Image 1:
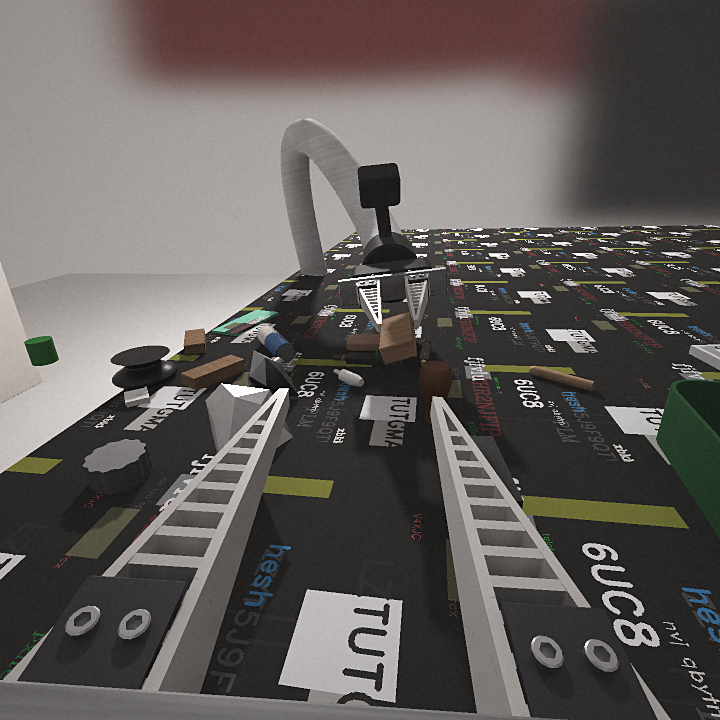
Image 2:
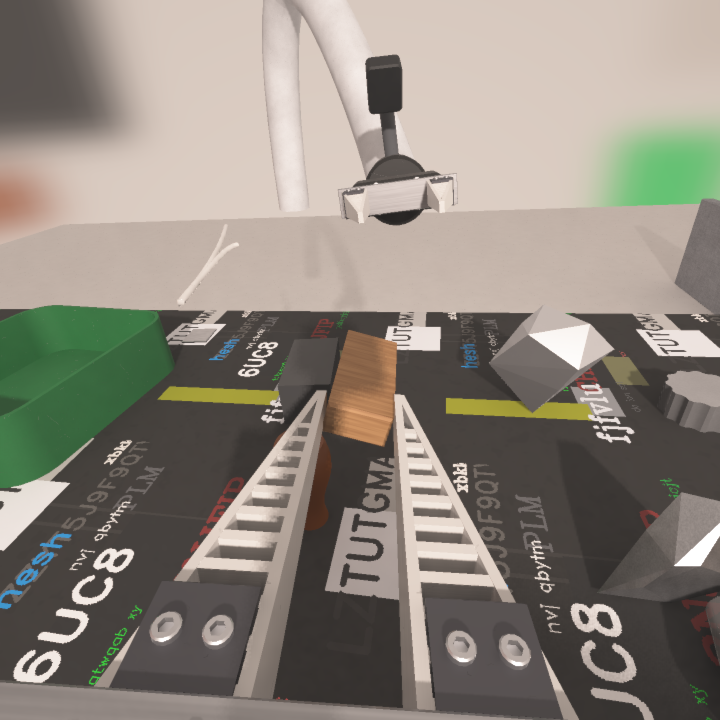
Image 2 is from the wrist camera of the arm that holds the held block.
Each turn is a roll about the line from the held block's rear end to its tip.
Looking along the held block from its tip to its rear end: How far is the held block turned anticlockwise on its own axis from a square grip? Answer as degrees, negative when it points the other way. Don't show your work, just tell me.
12.0
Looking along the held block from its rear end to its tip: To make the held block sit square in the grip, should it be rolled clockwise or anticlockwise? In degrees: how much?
12.0° anticlockwise
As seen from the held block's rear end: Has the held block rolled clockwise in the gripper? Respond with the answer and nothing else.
Yes
